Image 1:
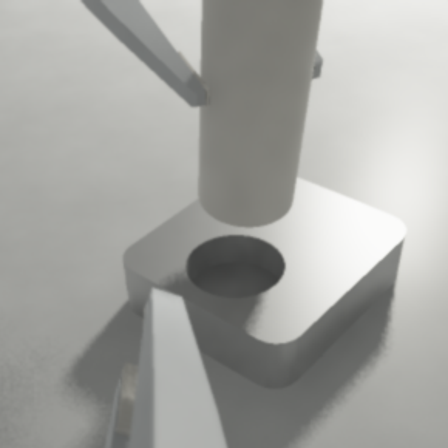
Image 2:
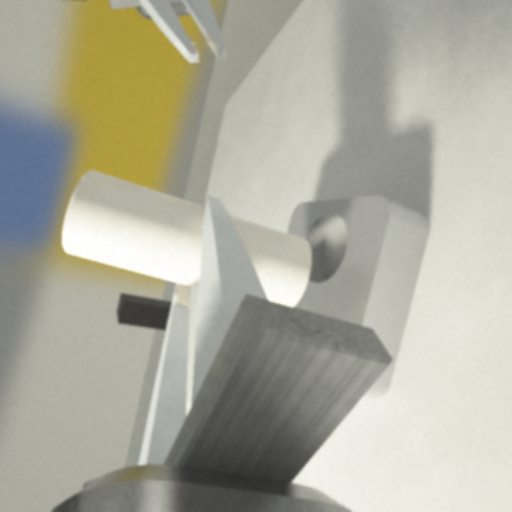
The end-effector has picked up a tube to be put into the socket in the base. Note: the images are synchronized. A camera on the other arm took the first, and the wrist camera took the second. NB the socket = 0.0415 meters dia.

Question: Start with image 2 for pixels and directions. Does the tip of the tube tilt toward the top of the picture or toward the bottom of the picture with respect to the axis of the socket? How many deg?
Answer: down, 2.8°
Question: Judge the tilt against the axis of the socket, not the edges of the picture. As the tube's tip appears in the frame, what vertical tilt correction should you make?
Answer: Tip tilted up
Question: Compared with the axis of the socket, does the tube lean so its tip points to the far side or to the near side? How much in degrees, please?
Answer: near side, 6.7°
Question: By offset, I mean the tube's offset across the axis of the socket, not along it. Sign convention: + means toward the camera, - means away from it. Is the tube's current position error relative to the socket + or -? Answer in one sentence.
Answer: The error is +.
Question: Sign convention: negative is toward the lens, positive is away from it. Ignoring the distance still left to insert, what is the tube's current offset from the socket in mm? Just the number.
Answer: -9.2
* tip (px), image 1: [245, 194]
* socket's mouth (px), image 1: [235, 264]
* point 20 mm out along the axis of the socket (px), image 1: [235, 225]
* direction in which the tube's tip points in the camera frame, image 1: [-0.03, 0.61, 0.79]
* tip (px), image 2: [291, 273]
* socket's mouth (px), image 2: [322, 247]
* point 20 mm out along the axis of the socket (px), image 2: [292, 239]
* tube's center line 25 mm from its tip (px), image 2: [248, 261]
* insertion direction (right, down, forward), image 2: [0.92, 0.22, 0.32]
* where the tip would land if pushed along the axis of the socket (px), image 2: [323, 281]
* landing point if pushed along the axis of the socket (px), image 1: [245, 235]
